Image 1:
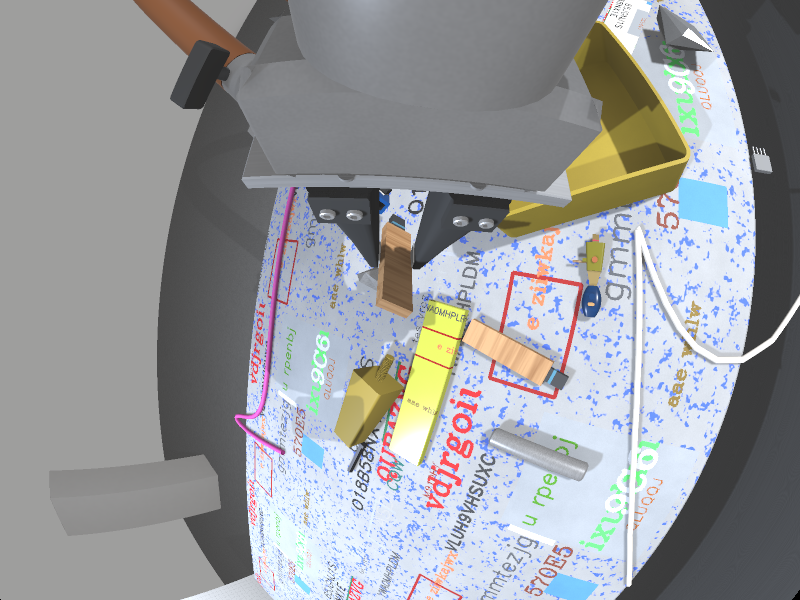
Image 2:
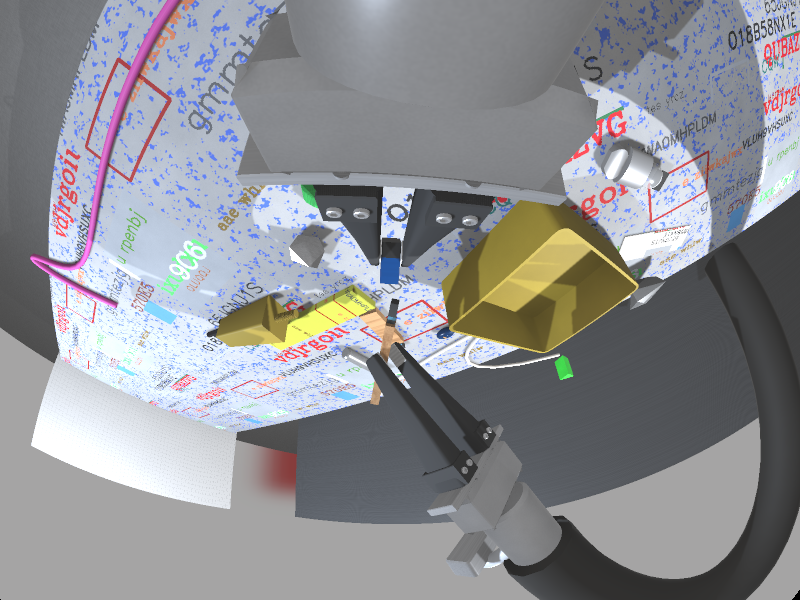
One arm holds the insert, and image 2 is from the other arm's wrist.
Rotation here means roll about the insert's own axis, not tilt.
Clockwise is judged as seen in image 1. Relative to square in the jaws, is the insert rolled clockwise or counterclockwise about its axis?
Clockwise
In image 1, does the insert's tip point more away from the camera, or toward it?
Away
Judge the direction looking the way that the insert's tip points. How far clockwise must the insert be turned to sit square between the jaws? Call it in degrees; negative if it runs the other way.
-29
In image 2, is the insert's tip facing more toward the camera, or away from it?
Toward
